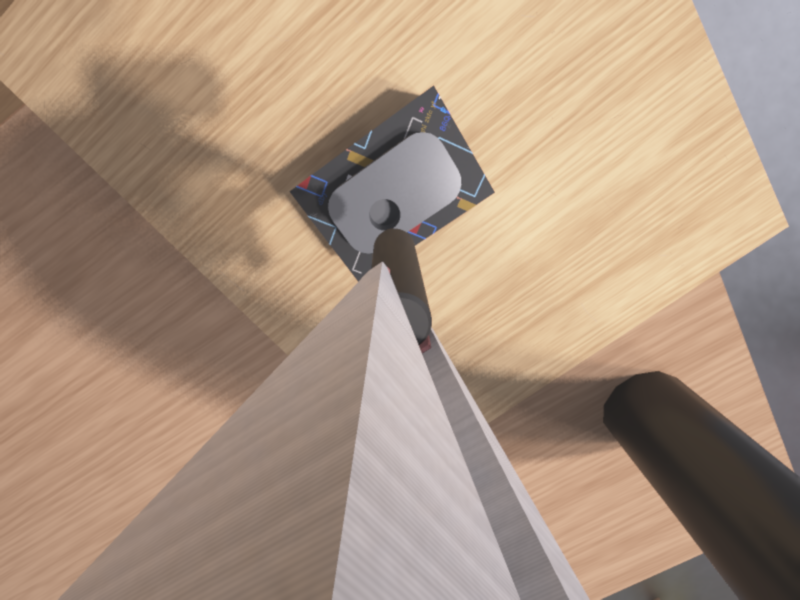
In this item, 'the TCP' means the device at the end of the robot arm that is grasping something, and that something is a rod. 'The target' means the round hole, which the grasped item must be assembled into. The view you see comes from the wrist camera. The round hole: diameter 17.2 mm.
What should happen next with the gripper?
Move the rod 2.2 mm left and 1.6 mm toward the bottom of the picture. Then push it straight in.
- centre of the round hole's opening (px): x=384, y=215
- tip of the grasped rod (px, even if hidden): x=394, y=248
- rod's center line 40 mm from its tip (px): x=396, y=287
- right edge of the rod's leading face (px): x=412, y=248
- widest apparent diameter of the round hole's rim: 32 px
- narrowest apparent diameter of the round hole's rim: 31 px
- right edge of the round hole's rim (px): x=400, y=214
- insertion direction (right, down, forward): [-0.05, -0.36, 0.93]
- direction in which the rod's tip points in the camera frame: [-0.03, -0.39, 0.92]
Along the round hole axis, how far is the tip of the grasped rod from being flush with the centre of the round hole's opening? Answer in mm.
Can't tell exactly from nearly end-on: probably 64 to 88 mm. A look from the side would help.
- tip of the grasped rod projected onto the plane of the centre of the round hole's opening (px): x=388, y=212
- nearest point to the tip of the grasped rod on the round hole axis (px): x=388, y=252
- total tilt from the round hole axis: 2.0 deg
